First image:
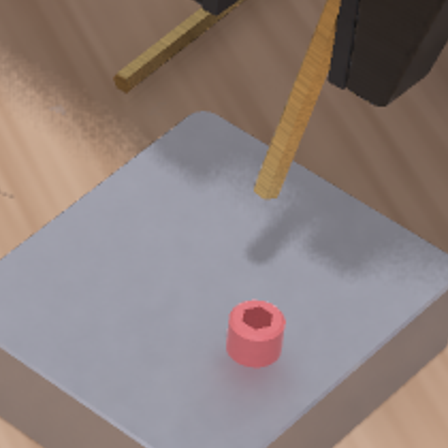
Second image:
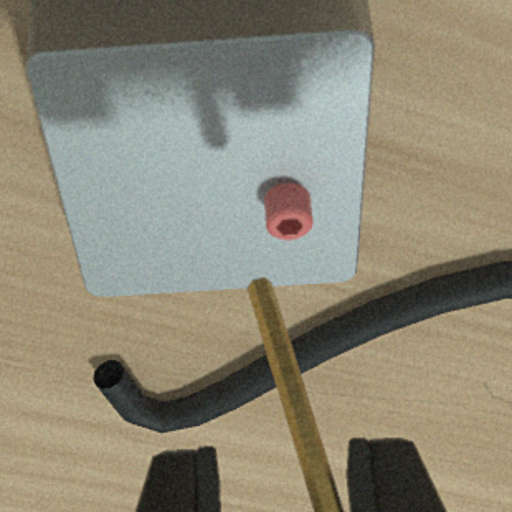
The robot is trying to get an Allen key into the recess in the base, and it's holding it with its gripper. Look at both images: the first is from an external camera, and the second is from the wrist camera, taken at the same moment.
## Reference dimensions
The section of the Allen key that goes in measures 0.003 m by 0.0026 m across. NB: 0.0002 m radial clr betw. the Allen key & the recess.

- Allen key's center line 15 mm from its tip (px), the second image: (291, 388)
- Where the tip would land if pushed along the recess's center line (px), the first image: (255, 273)
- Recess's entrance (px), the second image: (289, 227)
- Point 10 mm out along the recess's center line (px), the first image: (266, 252)
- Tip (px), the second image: (258, 284)
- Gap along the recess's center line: 13 mm
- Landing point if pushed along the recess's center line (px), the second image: (253, 202)
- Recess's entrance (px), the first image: (257, 317)
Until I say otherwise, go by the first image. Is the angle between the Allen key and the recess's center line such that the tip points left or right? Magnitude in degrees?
9 deg left
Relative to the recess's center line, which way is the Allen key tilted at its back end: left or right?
Right
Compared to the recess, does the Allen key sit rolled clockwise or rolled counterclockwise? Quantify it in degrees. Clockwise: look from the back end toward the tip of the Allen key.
0 deg
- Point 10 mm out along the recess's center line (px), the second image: (294, 290)
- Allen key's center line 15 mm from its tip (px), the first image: (302, 99)
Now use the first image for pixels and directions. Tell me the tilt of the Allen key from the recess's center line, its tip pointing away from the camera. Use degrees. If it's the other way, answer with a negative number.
+5
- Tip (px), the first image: (266, 190)
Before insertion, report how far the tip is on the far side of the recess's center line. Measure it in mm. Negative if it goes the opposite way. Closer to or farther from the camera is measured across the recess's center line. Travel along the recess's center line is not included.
+7
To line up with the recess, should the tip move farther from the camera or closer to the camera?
Closer
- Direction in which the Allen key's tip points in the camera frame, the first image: [-0.12, 0.59, 0.80]
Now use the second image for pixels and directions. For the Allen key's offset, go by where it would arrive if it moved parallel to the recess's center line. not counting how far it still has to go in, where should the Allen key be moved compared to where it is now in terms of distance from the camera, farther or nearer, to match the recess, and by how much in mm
farther, 5 mm
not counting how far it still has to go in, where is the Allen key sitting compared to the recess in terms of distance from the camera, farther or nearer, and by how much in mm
nearer, 5 mm
